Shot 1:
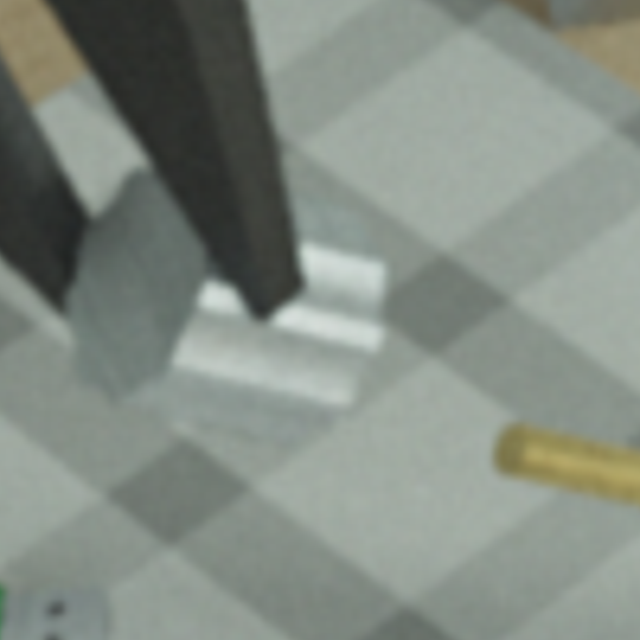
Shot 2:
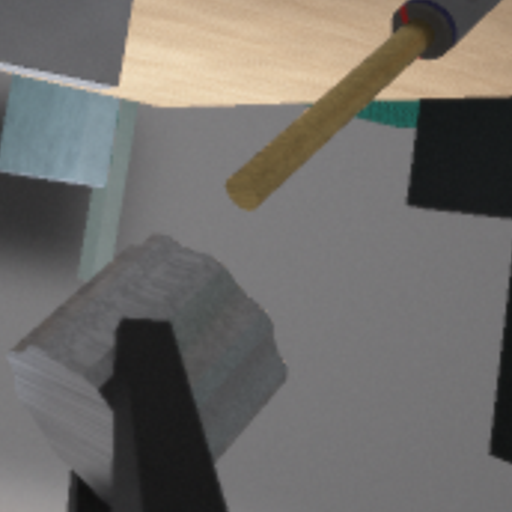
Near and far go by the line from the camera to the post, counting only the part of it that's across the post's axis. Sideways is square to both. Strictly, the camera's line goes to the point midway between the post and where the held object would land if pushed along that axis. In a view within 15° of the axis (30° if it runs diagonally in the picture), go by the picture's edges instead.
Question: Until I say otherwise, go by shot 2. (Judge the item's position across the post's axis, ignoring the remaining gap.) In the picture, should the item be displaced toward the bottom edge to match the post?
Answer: No
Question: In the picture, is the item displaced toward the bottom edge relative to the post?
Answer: Yes
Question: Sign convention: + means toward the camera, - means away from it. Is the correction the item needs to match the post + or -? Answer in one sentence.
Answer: The correction is -.
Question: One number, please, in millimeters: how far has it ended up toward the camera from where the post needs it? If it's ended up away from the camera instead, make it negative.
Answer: +6.2 mm
